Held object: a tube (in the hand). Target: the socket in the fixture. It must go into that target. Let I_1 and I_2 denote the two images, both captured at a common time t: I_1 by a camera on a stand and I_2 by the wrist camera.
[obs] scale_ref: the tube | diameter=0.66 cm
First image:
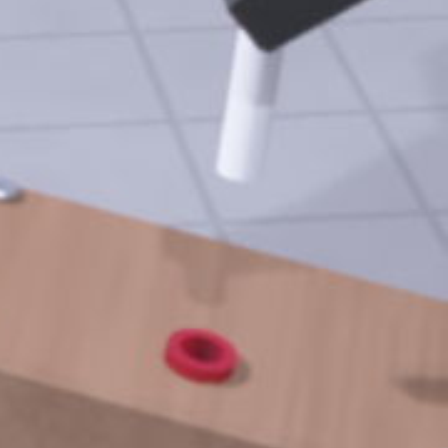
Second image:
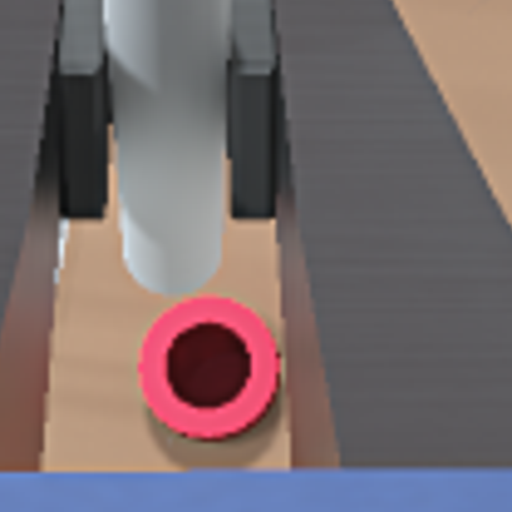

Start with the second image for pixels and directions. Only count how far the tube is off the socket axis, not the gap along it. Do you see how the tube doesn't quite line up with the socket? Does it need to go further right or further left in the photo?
It needs to go further left.
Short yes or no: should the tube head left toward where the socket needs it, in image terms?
Yes
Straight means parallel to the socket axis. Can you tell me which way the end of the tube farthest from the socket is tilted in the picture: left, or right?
Right
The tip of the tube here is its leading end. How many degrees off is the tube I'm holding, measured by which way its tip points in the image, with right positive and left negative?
-8.1°
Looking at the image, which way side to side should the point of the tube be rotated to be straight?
Right
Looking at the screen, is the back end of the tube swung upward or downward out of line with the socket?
upward
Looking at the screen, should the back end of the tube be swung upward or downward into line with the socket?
downward
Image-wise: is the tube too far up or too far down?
Too far up
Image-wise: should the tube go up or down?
Down
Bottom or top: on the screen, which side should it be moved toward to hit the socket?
bottom
